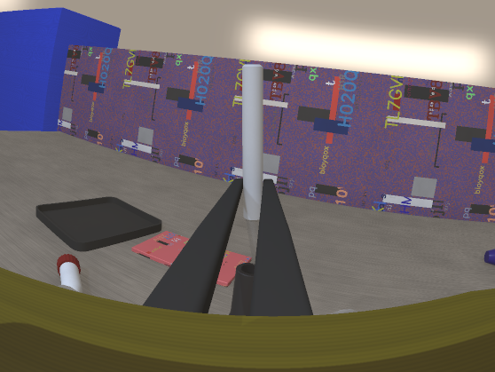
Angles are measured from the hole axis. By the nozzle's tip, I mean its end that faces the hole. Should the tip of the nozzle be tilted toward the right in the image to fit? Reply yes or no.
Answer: no

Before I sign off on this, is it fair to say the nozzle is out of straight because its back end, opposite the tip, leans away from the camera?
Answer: No

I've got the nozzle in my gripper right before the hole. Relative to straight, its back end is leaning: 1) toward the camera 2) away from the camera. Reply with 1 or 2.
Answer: 1

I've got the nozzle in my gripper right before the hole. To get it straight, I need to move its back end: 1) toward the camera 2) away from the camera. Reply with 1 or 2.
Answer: 2

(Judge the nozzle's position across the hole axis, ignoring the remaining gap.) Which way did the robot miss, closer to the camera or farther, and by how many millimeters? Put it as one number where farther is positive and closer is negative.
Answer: +2.3 mm

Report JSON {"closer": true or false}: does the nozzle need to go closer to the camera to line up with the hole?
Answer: {"closer": true}

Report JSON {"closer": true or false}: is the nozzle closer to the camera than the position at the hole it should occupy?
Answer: {"closer": false}

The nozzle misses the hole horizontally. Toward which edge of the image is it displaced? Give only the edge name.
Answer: right

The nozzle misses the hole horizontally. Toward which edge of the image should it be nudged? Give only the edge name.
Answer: left

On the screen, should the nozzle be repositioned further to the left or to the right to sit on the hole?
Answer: It should be repositioned further to the left.
